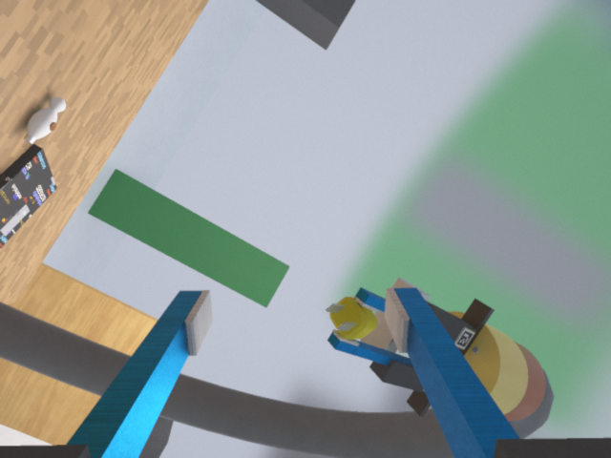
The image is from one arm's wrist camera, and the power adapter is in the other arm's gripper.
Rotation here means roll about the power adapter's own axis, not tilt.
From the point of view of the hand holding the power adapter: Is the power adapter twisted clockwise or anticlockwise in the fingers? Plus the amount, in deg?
19° anticlockwise

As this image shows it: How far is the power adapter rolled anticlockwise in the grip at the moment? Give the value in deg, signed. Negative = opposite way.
-19

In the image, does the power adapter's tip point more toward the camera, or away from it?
toward

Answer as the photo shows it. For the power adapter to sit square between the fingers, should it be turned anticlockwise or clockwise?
anticlockwise
